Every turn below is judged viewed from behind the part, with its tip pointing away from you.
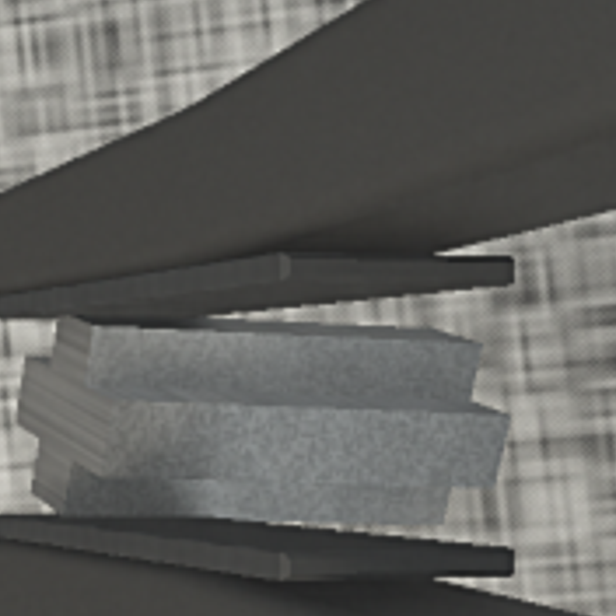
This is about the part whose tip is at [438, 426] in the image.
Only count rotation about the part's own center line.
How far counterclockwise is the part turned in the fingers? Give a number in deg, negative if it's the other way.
-15
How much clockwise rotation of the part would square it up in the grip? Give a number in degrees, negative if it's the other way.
-15
